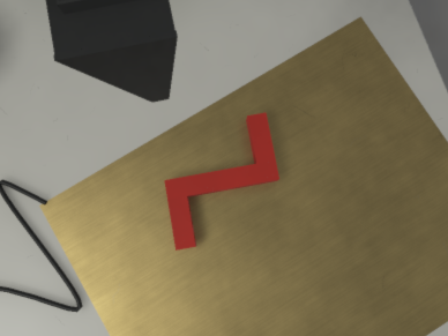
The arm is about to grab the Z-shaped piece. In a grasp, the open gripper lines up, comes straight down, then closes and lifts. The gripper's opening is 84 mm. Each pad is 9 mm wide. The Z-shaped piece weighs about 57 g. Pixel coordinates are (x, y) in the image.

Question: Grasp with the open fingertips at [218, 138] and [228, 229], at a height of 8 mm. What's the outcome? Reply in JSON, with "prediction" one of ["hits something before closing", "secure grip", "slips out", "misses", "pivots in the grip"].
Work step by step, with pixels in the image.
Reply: Way in: clear.
The fingers overlap it by 10 mm from their tips.
Width at the pads: 17 mm
Once gripped, the pads press on it head-on.
Weight: about 57 g
Center of mass: [221, 180], 1 mm horizontally from the middle of where it's gripped
The pads can hold that.
Answer: {"prediction": "secure grip"}
